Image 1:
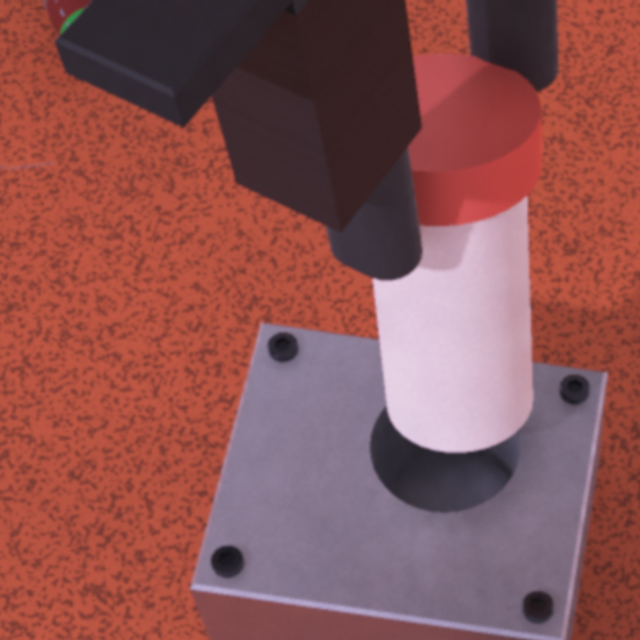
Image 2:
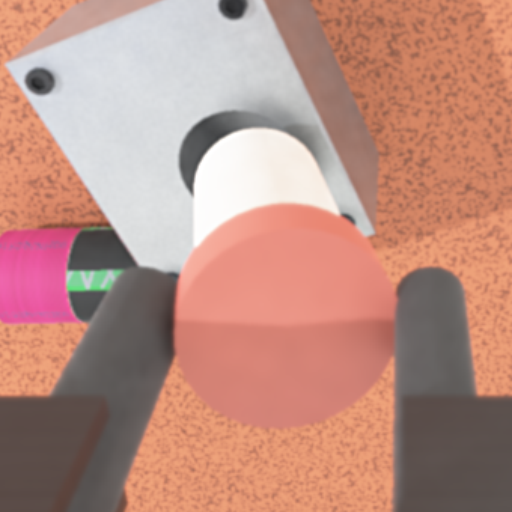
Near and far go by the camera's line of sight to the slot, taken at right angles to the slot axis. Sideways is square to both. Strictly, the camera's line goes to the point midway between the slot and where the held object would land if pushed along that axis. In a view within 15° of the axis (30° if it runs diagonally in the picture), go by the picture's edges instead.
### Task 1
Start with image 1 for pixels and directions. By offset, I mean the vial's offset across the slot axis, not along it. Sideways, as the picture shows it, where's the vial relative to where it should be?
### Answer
Too far right

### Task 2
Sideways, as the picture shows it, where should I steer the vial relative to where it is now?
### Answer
Further left

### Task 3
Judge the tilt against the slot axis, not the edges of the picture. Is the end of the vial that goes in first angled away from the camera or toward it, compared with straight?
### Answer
toward

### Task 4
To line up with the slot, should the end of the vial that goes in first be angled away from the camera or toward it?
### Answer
away

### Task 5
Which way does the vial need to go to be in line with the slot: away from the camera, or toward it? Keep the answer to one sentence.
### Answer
It needs to go toward the camera.

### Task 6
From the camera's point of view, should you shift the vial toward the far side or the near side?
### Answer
The near side

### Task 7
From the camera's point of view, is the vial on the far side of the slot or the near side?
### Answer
The far side
